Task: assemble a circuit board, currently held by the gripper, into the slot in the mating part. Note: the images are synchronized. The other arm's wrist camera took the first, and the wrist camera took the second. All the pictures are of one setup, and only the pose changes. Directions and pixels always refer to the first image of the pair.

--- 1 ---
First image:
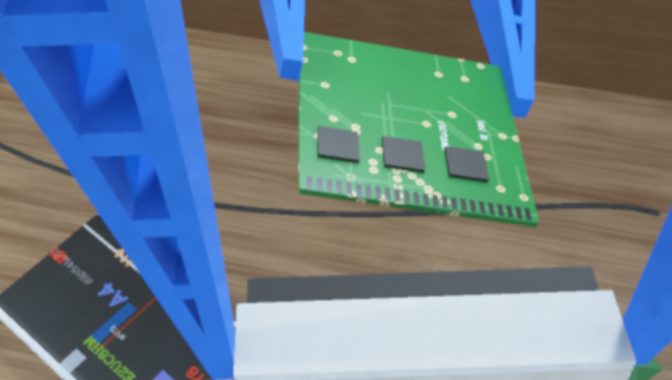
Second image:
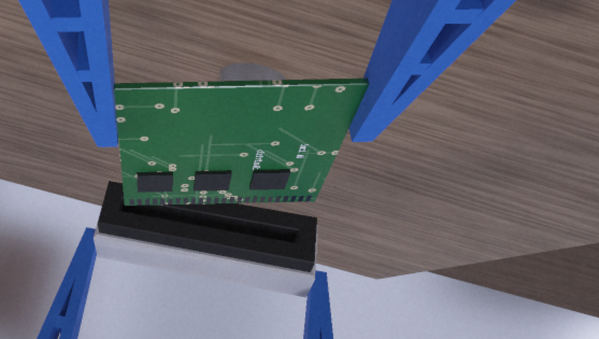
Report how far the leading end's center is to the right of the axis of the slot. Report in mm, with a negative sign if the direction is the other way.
3.3
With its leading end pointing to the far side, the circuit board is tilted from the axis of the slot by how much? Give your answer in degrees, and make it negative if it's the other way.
1
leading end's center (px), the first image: (421, 209)

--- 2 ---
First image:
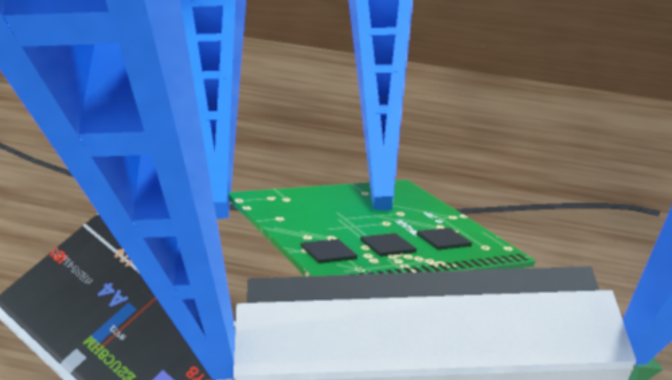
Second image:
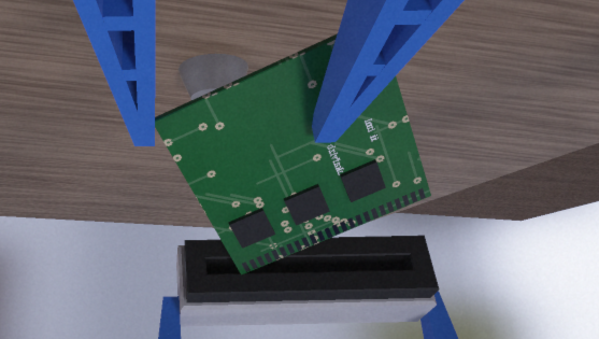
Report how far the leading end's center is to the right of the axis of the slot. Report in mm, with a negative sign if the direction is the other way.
4.2
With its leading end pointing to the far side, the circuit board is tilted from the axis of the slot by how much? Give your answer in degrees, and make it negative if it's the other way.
-15
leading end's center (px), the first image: (435, 276)
